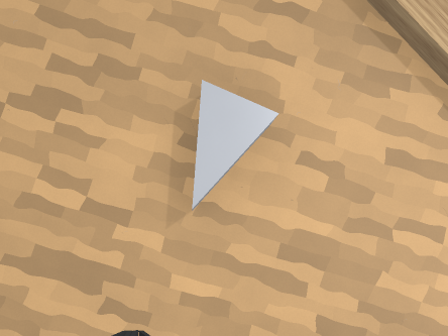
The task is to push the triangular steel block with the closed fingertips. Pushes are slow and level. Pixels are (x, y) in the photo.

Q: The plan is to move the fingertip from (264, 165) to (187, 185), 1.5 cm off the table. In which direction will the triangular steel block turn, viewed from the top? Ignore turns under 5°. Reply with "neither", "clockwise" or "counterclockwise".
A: clockwise
